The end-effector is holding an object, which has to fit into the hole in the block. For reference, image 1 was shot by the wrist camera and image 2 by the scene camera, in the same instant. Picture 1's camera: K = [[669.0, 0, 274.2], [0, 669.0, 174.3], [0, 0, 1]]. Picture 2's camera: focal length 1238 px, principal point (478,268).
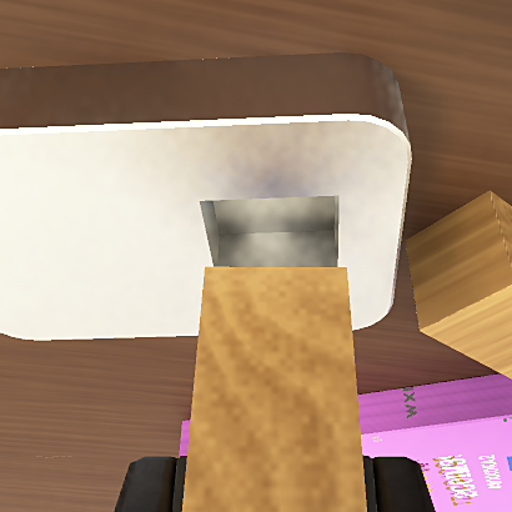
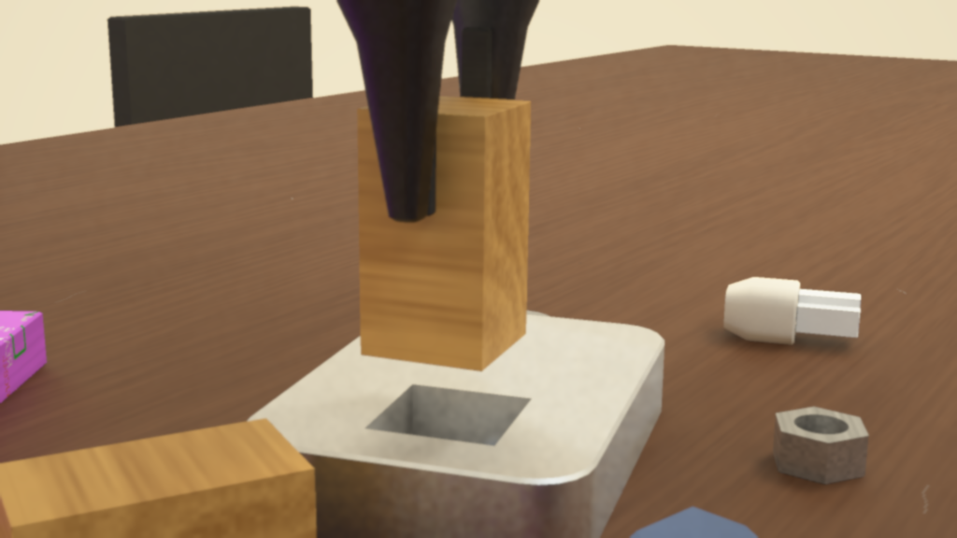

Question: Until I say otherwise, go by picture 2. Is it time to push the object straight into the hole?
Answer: Not yet. Turn the object 3.4° counterclockwise, as seen from its rear end. Shift the object 0.001 m right. Then guide it straight in.
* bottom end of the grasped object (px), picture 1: (275,305)
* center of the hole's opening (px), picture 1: (273,240)
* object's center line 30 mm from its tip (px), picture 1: (274,493)
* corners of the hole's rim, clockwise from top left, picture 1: (199,200), (339,195), (337,275), (216,279)
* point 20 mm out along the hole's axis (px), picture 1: (272,340)
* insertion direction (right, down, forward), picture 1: [0.00, -0.73, 0.68]
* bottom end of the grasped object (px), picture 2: (445,344)
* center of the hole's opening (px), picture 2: (450,413)
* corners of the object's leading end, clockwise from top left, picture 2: (360,355), (413,320), (526,334), (482,372)
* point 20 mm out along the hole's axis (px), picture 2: (451,305)
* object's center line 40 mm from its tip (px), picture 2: (446,117)
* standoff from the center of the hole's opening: 0.013 m
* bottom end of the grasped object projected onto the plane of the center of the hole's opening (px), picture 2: (445,413)
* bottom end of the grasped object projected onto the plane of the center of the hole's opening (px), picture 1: (275,243)
